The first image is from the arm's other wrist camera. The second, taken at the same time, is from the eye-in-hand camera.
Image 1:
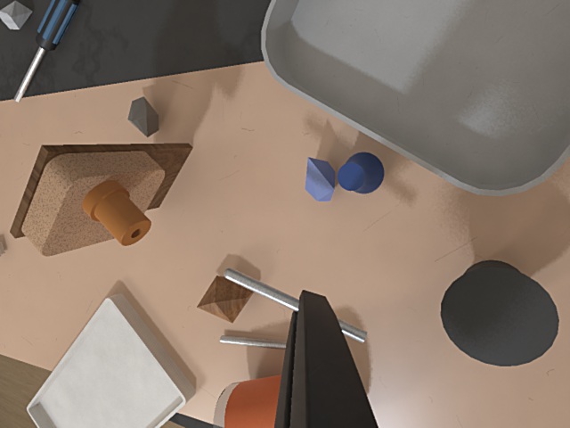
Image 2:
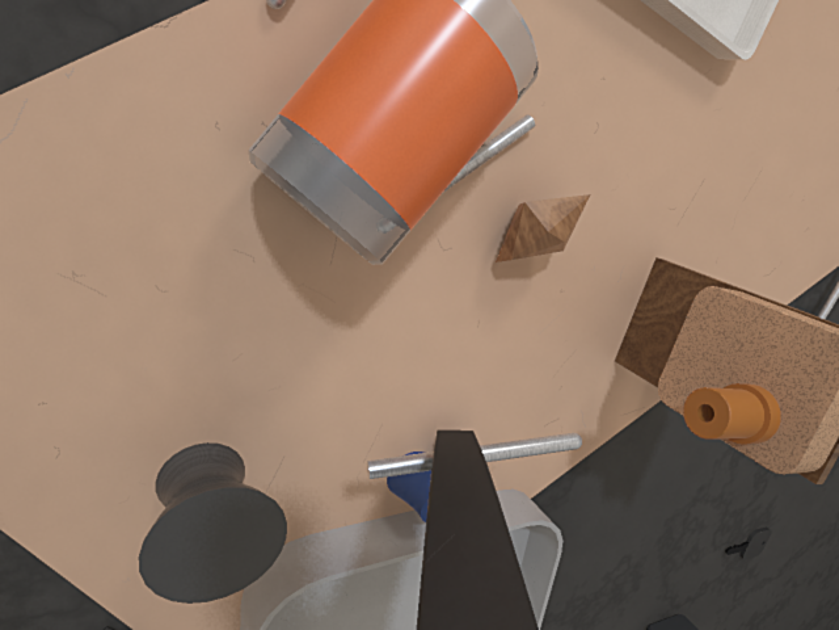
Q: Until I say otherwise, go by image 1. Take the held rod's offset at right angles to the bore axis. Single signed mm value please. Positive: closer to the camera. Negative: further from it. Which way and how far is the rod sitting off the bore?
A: 3.3
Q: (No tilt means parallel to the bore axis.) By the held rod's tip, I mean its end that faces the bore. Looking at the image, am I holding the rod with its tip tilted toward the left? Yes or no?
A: Yes
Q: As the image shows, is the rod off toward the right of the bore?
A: Yes
